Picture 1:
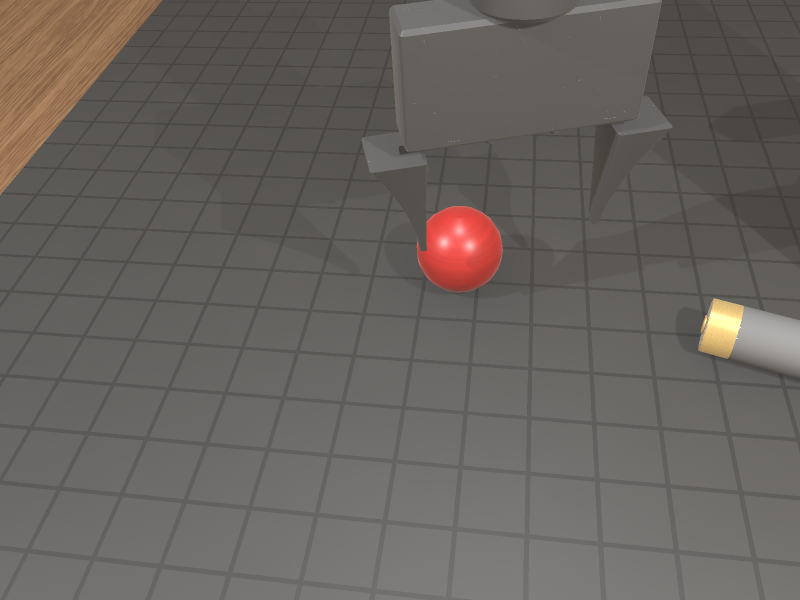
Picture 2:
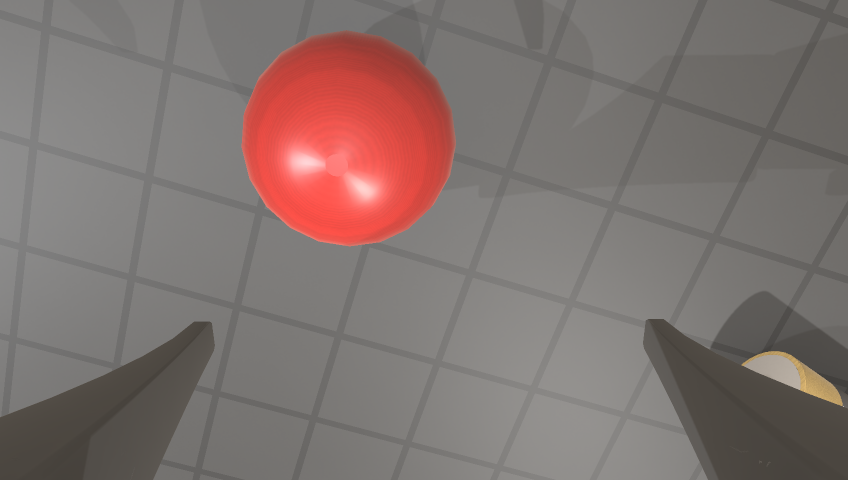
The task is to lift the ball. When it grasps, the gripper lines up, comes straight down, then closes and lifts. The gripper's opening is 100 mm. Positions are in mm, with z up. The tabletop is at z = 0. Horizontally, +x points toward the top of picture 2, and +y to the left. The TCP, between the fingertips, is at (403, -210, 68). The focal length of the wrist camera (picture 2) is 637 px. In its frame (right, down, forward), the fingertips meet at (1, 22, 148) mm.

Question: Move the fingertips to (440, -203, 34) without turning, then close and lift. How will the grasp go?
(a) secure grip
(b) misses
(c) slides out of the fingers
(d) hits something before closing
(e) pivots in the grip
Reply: a

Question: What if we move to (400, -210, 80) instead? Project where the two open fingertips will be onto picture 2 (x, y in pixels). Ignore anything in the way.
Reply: (197, 371) and (661, 368)

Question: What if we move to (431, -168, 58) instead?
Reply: (29, 206) and (460, 203)

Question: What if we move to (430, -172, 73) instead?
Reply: (6, 230) and (484, 227)
